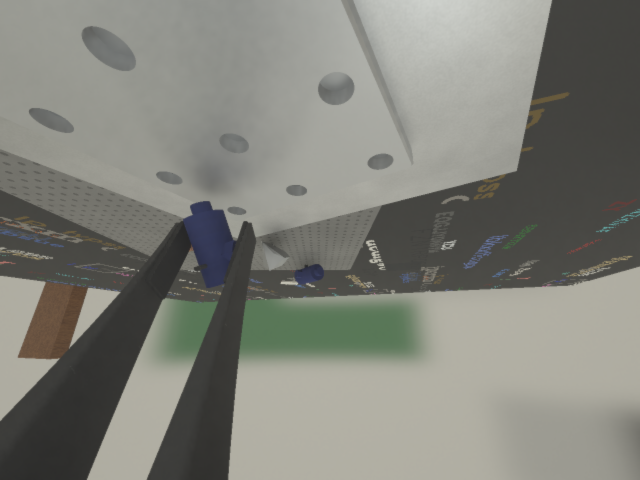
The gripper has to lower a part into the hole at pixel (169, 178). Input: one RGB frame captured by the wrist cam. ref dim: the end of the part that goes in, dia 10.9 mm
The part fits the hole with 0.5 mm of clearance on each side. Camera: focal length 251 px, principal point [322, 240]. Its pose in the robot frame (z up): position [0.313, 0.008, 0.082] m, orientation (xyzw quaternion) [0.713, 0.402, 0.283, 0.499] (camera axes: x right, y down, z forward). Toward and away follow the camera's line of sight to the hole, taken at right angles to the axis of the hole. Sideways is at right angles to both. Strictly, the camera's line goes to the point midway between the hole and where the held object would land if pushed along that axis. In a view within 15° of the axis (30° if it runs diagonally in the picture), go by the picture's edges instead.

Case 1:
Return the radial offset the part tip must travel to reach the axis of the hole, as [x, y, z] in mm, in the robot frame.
[-17.7, -0.9, 0.0]

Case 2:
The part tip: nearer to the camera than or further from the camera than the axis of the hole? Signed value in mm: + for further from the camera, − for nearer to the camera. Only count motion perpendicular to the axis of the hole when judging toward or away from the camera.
+7

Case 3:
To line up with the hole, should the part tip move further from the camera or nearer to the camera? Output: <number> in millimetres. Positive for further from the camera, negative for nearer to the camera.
-7

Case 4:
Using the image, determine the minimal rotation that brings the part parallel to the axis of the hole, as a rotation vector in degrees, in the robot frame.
[3, -29, 0]

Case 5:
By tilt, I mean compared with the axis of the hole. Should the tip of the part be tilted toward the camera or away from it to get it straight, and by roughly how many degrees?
Away from the camera, 11°

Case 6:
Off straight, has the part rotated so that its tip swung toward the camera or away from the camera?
Toward the camera

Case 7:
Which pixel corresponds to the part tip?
[199, 203]

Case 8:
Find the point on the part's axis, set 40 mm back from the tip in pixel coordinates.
[222, 271]

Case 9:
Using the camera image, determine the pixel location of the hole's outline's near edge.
[170, 172]

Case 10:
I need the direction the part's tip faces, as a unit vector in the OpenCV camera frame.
[-0.30, -0.95, -0.06]

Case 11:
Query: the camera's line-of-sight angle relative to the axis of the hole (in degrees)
61°

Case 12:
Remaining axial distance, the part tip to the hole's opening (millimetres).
7 mm
